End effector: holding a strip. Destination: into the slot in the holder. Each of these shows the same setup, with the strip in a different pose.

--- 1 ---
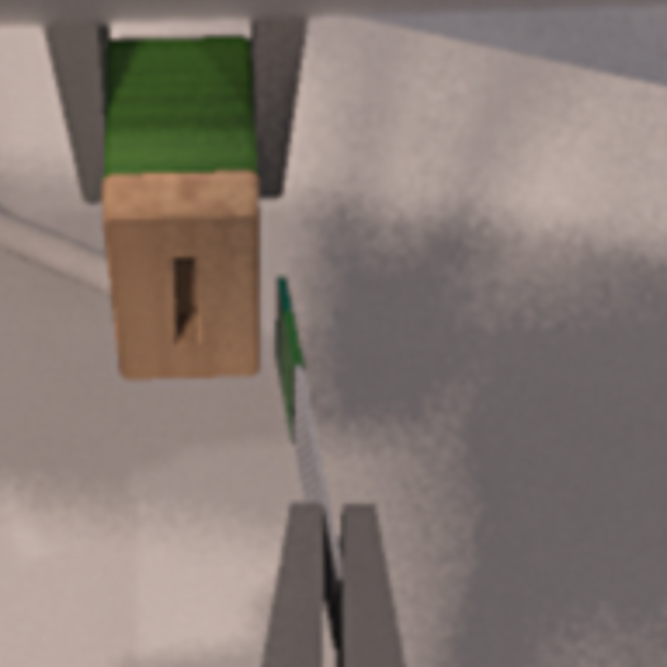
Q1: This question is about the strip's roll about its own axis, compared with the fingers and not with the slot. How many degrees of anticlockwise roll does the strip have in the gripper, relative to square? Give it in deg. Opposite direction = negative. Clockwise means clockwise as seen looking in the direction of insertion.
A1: 0
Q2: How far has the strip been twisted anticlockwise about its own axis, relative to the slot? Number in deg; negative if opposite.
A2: 0
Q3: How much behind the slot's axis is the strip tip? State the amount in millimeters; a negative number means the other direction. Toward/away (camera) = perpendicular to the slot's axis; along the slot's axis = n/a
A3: -5.6
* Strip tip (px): (280, 317)
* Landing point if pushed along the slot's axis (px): (277, 261)

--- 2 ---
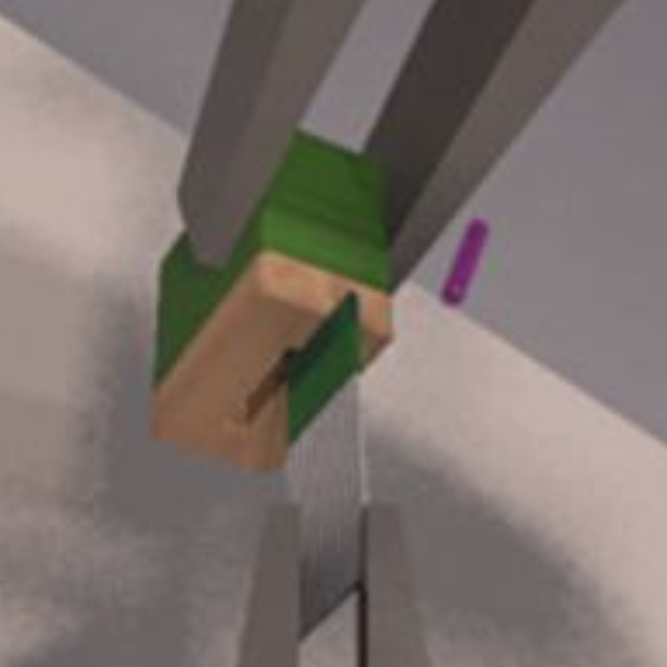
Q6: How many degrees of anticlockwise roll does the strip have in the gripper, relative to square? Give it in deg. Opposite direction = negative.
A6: -28
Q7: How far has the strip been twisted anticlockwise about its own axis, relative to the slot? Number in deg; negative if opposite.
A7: -1
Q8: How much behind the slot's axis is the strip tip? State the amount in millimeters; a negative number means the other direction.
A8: -9.0
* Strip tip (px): (321, 330)
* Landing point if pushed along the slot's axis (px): (321, 327)

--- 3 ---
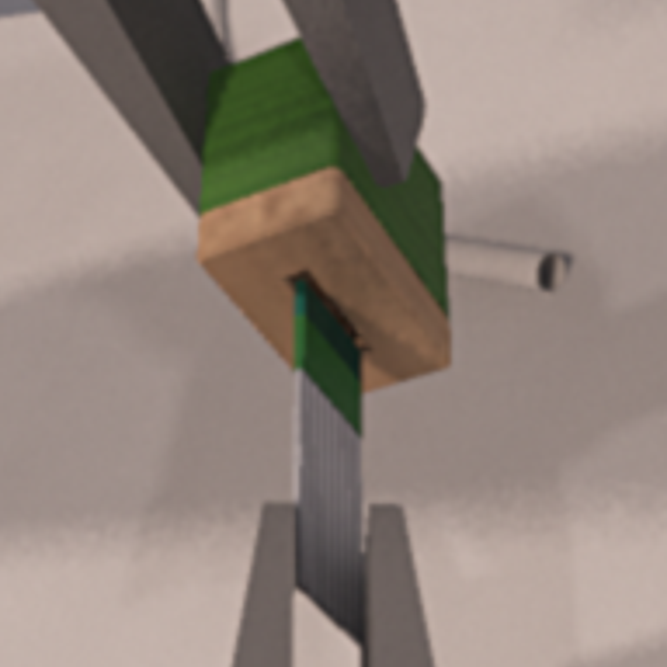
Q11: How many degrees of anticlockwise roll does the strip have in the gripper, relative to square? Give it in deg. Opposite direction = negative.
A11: +29
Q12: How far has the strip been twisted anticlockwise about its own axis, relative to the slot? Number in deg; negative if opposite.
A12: 0
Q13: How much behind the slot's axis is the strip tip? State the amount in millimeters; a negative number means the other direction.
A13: -0.1
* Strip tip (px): (329, 317)
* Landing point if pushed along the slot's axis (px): (329, 315)
